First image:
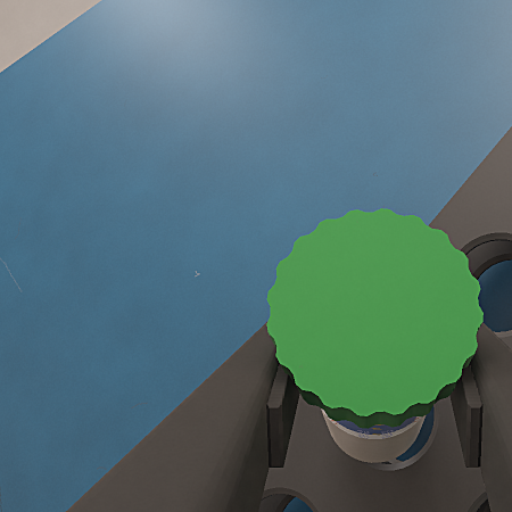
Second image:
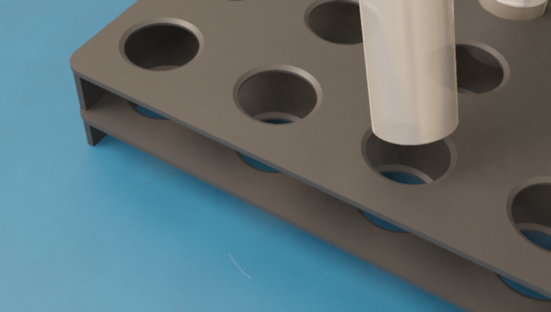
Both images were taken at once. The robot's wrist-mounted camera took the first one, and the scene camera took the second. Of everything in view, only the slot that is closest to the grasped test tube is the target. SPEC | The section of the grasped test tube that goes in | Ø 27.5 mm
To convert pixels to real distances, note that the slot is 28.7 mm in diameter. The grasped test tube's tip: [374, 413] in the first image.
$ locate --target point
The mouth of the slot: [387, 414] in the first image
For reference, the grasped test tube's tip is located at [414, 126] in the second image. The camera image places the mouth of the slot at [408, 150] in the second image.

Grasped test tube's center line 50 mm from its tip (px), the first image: [374, 376]
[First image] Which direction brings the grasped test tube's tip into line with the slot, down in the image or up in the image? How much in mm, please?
Up, 0.3 mm
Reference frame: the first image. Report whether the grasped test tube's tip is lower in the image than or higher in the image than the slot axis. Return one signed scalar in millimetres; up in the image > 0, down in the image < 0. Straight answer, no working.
-0.3
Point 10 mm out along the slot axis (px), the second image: [413, 129]
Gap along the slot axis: 11.2 mm
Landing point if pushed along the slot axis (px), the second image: [409, 150]
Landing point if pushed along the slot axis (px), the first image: [387, 415]
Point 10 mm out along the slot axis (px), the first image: [376, 412]
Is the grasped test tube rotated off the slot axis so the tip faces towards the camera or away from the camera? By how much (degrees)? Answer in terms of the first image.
Away, 19°
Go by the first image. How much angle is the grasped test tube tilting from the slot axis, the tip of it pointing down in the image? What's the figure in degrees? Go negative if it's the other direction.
9
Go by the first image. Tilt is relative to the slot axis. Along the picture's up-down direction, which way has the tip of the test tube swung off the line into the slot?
Downward
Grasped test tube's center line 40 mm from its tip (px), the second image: [406, 9]
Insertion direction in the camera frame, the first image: [0.34, 0.27, 0.90]
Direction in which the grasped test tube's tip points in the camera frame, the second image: [0.15, 0.86, 0.48]
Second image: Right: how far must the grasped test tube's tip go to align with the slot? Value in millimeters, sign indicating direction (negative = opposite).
-0.2
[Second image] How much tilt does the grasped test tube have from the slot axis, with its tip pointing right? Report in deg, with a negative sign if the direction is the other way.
15
